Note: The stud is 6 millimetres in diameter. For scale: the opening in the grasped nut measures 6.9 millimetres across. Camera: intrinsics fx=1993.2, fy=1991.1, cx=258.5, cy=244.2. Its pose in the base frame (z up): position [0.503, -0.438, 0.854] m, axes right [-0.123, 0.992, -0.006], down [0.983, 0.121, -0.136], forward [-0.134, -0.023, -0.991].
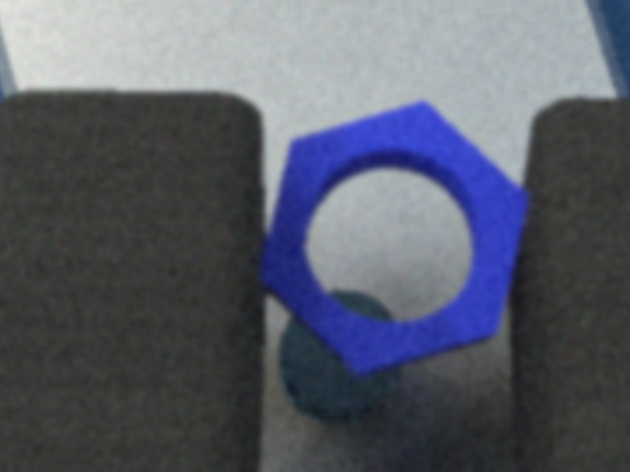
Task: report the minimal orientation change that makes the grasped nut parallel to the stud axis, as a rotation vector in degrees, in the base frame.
[-1, -1, 0]
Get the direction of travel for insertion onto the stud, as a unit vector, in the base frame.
[0.00, 0.00, -1.00]
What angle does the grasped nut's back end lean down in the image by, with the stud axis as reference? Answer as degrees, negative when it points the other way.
1
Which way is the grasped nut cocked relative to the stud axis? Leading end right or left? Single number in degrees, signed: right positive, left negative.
2
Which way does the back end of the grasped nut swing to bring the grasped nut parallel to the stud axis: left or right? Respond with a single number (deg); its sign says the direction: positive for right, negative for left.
2
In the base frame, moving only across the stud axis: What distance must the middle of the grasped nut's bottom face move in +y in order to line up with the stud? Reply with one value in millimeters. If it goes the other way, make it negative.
-1.2
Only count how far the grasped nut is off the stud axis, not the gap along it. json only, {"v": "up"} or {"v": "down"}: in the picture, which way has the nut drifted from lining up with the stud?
{"v": "up"}
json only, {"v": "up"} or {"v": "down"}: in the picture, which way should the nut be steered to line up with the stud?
{"v": "down"}
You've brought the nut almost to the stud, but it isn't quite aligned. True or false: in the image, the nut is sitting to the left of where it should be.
False
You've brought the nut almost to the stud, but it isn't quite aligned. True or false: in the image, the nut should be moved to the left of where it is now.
True
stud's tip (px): (342, 351)
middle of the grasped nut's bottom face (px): (389, 250)
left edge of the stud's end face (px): (280, 351)
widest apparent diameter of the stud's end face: 124 px
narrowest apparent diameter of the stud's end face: 122 px
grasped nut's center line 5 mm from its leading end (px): (393, 235)
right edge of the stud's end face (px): (404, 351)
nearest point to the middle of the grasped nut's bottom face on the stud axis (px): (351, 330)
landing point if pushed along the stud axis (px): (376, 280)
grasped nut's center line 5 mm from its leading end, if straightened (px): (396, 233)
